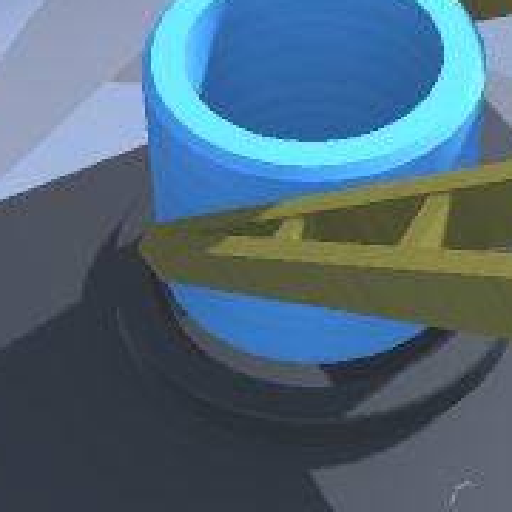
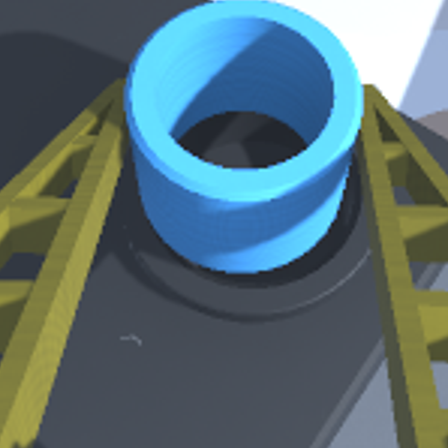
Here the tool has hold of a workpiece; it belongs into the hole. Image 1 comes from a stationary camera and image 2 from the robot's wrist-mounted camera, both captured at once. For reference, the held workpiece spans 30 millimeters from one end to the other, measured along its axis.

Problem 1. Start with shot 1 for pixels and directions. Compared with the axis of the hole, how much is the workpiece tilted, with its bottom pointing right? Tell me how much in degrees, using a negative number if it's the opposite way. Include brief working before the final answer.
Bottom at [315, 242]
30 mm back along its center line: [313, 54]
If it were straight, that would be at [311, 57]
The difference has a component of 2.3 px right
At about 9.26 px/mm, that's 2.3 / 9.26 = 0.2 mm
Its top leans asin(0.2 / 30) = 0° that way
Answer: 0
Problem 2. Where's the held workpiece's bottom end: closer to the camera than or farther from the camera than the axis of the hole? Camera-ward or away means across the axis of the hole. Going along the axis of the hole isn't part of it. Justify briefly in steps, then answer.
Shot 1: bottom at [315, 242], hole at [316, 254]
Shot 2: bottom at [241, 176], hole at [253, 183]
Let g be the gap along the axis, d the offset away from shot 1's camera, and s the offset to the right in shot 1
s ≈ -0.1 mm
In shot 1 it looks 1.5 mm out along the axis: 0.66 g + 0.75 d = 1.5
In shot 2 it looks -2.2 mm across the axis (right is positive): 0.89 d + 0.46 s = -2.2
Solving: g = 5.0 mm, d = -2.4 mm
Answer: closer
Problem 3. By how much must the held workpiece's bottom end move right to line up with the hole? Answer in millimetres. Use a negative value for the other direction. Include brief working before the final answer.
Bottom at [315, 242], hole at [316, 254]
Gap along the axis ≈ 5.0 mm
Pushed straight in, it lands at [315, 269]
Its miss has a component of 1.1 px left
Scale that way ≈ 8.13 px/mm
Offset = 1.1 / 8.13 = 0.1 mm
Answer: 0.1
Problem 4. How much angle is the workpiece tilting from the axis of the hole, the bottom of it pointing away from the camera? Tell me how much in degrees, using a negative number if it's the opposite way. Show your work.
If it were straight, the workpiece would be seen about 42° from end-on
It's seen about 43° from end-on
Its top leans 43 - 42 = 1° farther from the camera, so its bottom points closer to the camera
Answer: -1
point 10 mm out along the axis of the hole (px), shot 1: [315, 199]
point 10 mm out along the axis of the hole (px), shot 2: [253, 159]
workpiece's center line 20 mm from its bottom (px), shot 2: [243, 122]
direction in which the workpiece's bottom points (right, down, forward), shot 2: [-0.05, 0.51, 0.86]
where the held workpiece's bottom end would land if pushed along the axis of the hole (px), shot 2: [241, 188]
